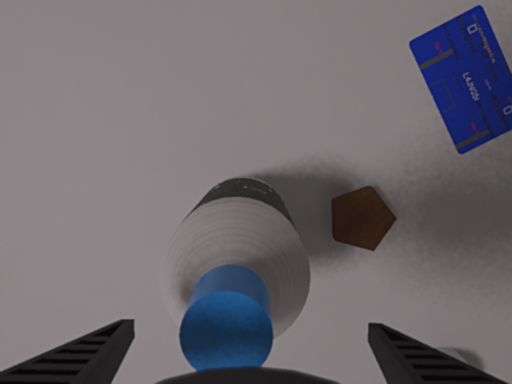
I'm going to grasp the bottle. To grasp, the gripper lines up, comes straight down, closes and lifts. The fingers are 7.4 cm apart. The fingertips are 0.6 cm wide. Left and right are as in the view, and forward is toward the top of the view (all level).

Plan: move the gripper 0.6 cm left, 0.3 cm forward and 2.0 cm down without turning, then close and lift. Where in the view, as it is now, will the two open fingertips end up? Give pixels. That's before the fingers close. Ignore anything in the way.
[133, 296] and [338, 300]

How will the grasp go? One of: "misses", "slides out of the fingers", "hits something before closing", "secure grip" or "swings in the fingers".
secure grip

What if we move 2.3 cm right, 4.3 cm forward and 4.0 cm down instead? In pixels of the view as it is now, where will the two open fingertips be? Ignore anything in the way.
[215, 179] and [401, 182]

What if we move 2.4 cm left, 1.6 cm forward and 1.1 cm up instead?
[37, 293] and [295, 297]
